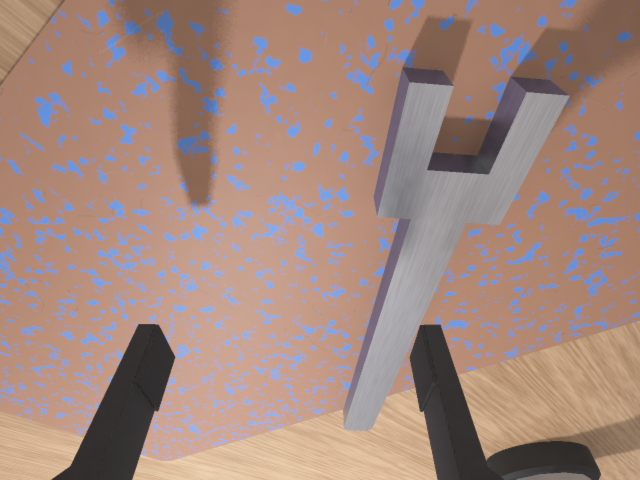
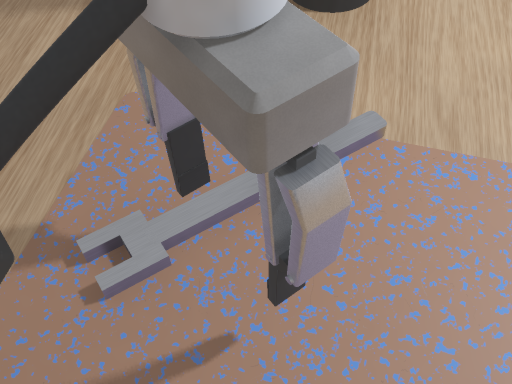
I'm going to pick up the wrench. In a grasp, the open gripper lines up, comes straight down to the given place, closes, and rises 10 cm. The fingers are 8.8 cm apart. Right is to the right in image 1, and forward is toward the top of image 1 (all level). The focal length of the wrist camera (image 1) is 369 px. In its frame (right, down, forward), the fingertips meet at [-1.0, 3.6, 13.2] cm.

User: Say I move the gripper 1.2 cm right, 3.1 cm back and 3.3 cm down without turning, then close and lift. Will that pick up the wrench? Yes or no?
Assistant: No

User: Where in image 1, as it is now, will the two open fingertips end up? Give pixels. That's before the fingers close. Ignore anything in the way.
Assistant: [231, 315] and [415, 316]

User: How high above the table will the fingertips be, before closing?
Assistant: 0.7 cm

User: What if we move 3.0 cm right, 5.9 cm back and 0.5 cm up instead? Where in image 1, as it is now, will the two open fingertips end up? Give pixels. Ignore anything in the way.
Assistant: [267, 422] and [459, 422]

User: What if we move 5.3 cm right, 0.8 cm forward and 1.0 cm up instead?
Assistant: [317, 354] and [590, 355]

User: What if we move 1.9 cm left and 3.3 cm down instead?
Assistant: [147, 272] and [355, 272]

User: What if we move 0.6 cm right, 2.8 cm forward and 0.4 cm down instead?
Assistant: [165, 280] and [445, 280]
